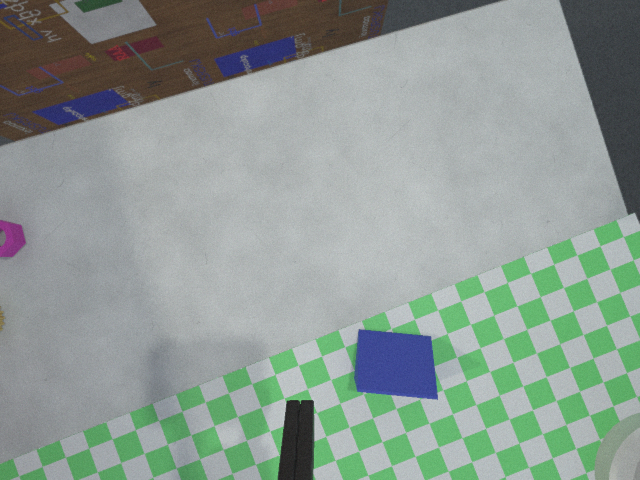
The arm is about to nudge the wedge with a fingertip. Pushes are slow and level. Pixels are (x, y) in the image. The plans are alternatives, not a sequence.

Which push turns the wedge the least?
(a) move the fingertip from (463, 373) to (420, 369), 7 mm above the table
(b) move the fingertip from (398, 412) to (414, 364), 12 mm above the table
(a)
